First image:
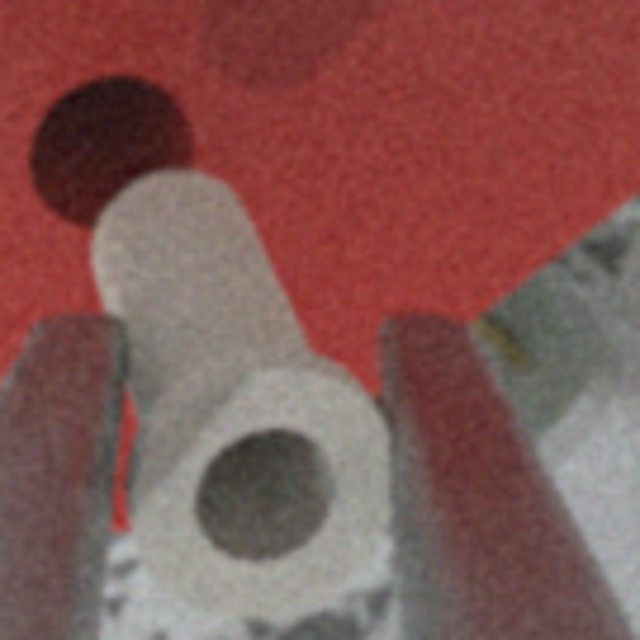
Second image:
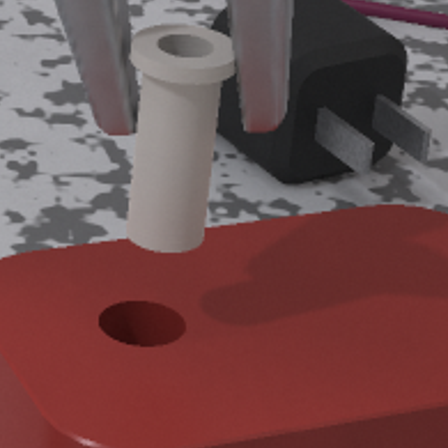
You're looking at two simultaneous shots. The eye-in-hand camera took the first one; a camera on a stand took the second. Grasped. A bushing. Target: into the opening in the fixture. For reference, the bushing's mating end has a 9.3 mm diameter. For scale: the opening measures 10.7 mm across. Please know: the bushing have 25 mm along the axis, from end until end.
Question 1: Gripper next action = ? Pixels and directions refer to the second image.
Move the bushing 2 mm left. Then push it straight in.
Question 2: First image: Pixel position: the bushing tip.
(172, 246)
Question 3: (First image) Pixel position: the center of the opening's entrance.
(112, 153)
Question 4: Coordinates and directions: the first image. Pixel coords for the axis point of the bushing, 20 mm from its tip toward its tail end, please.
(244, 438)
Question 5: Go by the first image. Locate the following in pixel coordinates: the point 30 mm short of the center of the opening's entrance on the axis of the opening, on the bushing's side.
(201, 426)
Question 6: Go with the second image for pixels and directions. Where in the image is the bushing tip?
(164, 234)
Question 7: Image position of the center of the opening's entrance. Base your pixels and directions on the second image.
(142, 323)
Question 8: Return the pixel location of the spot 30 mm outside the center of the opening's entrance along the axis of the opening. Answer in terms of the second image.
(164, 102)
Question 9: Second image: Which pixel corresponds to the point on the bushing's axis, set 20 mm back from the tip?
(181, 82)
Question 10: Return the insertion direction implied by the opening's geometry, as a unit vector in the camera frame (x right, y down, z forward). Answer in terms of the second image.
[-0.12, 0.91, 0.40]
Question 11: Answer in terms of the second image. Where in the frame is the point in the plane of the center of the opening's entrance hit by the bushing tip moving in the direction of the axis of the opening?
(155, 325)
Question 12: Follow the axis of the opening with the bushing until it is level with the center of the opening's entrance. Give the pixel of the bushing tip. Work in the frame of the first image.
(137, 149)
